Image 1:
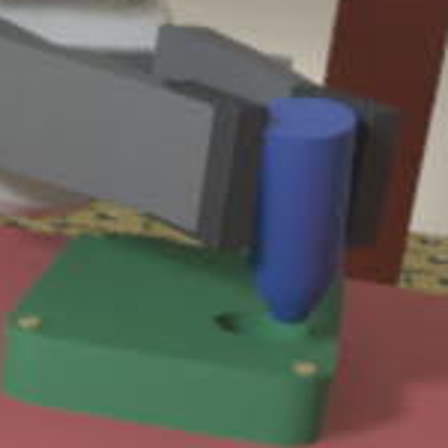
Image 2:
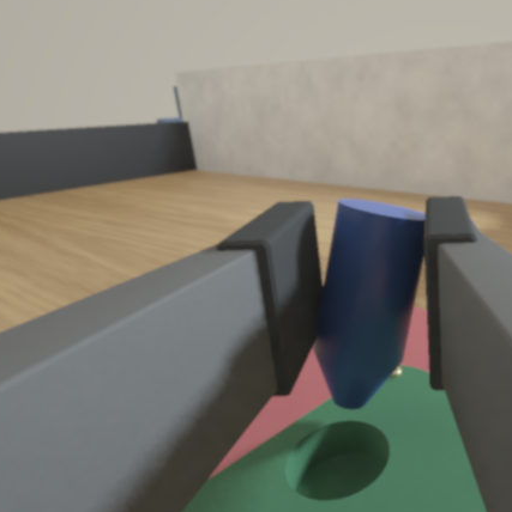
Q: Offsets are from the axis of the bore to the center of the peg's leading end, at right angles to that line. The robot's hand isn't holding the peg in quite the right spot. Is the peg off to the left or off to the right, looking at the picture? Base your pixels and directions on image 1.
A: It's off to the right.

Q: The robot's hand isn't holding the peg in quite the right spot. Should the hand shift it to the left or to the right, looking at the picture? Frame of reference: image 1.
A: It should shift it to the left.

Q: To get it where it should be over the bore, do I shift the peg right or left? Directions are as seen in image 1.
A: left

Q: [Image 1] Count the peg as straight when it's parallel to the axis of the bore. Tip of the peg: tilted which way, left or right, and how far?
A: 6° to the right

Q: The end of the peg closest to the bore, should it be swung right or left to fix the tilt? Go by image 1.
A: It should be swung left.

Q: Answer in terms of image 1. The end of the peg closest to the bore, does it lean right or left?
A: It leans right.

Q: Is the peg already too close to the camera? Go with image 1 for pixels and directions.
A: Yes

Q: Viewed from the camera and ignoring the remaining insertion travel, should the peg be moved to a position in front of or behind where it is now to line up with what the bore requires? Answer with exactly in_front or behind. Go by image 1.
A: behind

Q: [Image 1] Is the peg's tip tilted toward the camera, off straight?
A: No.
